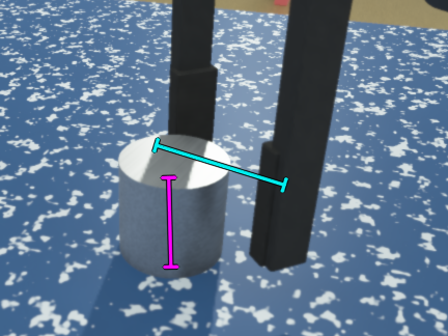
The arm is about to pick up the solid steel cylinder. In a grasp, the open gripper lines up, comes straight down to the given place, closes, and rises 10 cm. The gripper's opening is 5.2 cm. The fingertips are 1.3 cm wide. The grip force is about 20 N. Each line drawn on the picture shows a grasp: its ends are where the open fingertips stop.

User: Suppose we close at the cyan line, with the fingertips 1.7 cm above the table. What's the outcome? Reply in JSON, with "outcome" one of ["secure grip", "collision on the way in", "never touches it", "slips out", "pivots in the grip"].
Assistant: {"outcome": "never touches it"}
